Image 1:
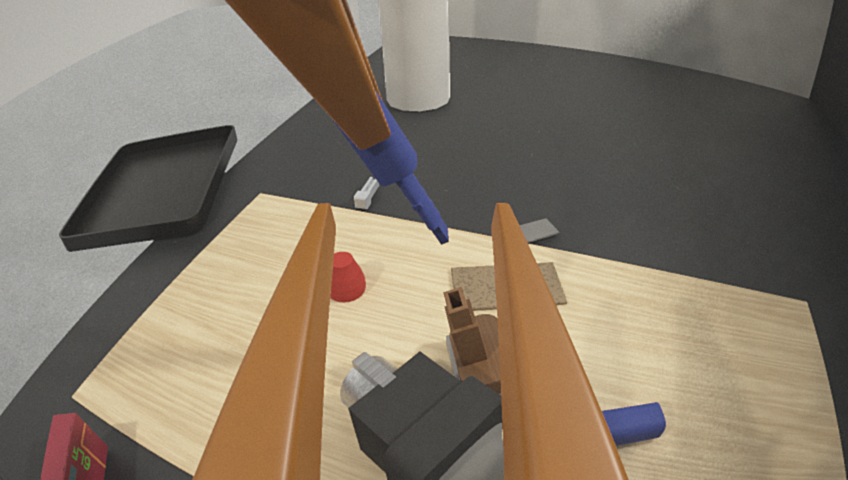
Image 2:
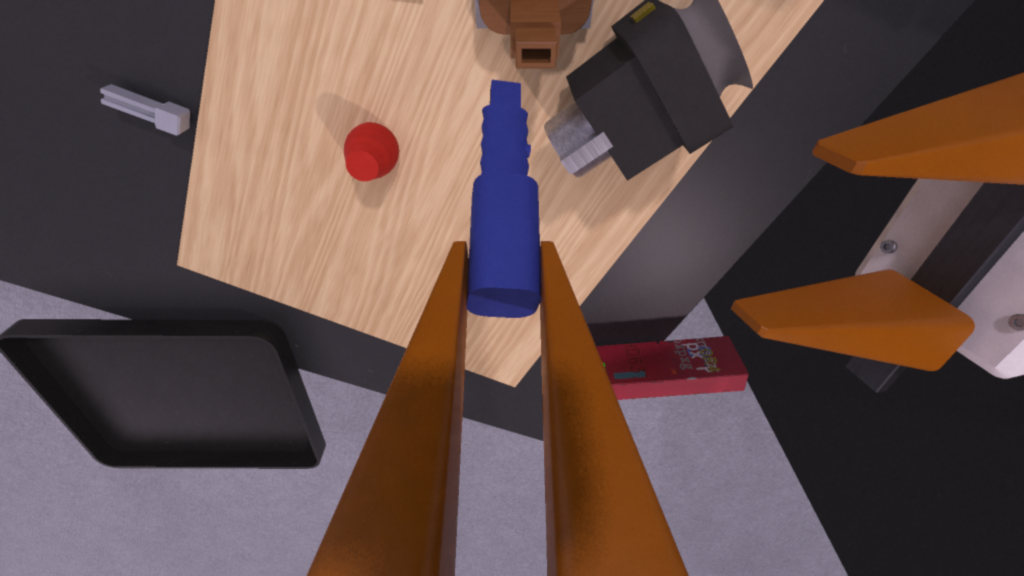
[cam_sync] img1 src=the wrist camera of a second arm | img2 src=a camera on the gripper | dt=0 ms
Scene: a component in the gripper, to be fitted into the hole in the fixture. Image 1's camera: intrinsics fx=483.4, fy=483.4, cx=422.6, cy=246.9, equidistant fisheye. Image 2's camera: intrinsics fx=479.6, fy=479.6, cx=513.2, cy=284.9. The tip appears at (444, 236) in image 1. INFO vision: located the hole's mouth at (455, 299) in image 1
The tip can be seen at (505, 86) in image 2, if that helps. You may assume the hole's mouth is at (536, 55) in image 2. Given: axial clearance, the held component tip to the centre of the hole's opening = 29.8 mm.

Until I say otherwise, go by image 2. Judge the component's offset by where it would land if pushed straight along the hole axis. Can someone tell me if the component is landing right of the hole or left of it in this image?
It's landing left of it.
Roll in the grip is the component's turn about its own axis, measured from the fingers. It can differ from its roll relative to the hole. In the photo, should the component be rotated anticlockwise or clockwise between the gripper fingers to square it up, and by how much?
It should be rotated 9° anticlockwise between the fingers.
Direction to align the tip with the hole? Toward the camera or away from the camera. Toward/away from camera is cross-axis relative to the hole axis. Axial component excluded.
away
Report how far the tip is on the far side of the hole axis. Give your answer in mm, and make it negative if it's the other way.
-5
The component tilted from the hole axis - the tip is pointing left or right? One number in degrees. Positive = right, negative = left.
1
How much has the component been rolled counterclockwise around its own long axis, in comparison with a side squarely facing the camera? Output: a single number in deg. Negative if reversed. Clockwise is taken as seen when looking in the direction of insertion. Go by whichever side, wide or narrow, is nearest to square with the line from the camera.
-7
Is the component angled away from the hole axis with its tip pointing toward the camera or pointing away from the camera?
toward
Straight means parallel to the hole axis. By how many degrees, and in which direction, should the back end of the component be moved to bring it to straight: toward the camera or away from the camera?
13°, toward the camera
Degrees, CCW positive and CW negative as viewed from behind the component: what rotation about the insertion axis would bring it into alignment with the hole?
9°
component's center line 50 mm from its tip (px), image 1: (388, 154)
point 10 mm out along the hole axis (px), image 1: (450, 285)
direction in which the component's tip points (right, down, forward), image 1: [0.47, 0.64, 0.61]
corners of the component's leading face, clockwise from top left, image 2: (492, 79), (520, 82), (518, 92), (490, 89)
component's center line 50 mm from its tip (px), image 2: (504, 216)
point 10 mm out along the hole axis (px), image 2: (537, 69)
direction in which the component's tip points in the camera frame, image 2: [0.00, -0.89, 0.45]
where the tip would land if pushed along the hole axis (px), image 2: (506, 44)
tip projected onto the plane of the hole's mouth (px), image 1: (458, 281)
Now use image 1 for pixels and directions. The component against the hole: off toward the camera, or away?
away
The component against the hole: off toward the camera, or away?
away
